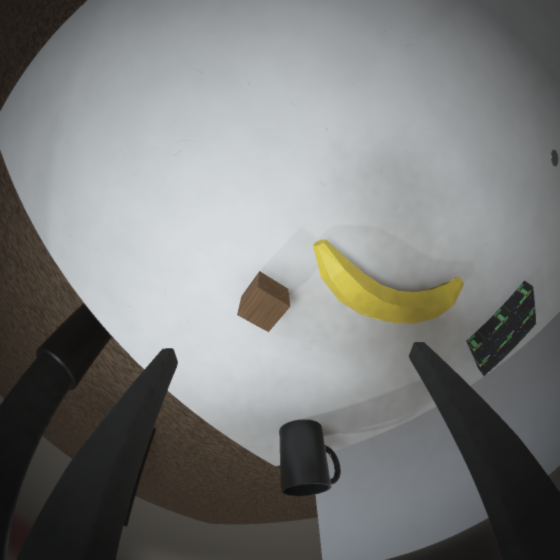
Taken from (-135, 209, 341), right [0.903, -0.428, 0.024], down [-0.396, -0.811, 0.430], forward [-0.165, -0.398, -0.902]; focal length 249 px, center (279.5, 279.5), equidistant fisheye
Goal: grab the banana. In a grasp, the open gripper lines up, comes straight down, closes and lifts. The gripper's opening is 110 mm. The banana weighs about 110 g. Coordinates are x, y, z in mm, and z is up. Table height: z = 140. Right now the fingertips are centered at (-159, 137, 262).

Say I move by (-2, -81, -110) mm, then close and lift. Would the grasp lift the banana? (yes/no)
no

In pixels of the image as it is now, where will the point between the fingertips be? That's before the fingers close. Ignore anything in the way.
(319, 334)

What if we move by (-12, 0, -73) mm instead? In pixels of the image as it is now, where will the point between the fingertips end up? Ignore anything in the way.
(273, 290)

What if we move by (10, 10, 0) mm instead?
(311, 334)

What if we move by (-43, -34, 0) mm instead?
(250, 419)
